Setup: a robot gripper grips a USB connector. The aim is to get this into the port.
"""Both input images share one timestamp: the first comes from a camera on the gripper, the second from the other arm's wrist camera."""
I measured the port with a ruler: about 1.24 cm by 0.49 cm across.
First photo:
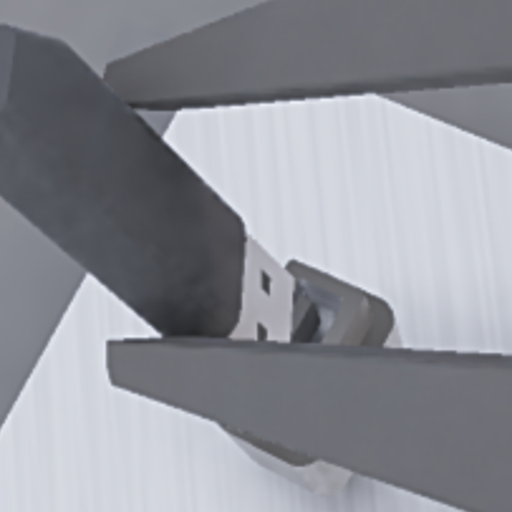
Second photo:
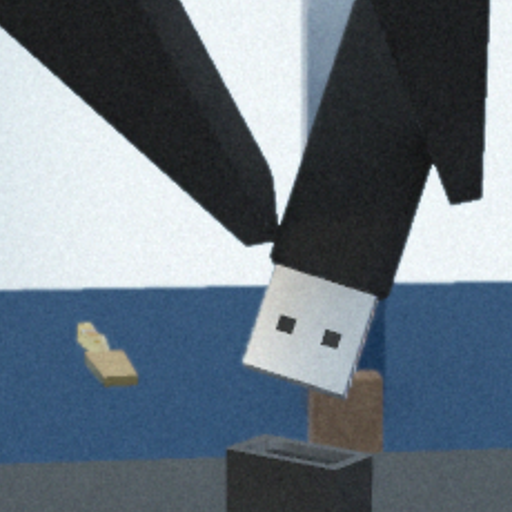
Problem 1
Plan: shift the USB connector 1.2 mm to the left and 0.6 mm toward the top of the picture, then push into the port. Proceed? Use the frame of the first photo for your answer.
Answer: No. That move goes the wrong way. Swing the USB connector's upper end 18.1° to the right and 17.3° toward the bottom of the picture, pivoting on its tip. Twist it 28.7° clockwise, as seen from its upper end. Move the USB connector 1.2 mm to the right and 0.6 mm toward the top of the picture. Then guide it straight in.
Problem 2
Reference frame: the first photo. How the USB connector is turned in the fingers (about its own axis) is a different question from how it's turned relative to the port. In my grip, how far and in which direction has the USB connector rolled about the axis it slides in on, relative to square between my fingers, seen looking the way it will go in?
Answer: 9.7° counterclockwise
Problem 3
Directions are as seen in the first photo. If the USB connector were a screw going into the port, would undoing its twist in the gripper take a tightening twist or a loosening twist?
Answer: It would take a tightening twist of 9.7 degrees.
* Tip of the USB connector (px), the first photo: (268, 338)
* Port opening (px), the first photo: (289, 343)
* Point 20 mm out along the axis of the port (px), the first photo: (266, 305)
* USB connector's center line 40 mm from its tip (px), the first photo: (43, 129)
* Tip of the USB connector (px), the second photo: (293, 382)
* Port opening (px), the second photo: (298, 451)
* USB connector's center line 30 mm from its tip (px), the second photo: (377, 129)
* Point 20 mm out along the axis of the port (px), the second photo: (299, 274)
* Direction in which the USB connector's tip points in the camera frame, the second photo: [-0.31, 0.95, -0.03]
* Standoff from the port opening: 7.6 mm
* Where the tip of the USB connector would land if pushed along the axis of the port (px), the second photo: (293, 448)
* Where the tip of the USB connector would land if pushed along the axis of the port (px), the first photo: (276, 351)
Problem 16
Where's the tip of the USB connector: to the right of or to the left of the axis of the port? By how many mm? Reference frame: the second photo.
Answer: Left, 0.6 mm
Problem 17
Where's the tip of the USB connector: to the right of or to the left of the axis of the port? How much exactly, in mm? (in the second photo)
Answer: Left, 0.6 mm
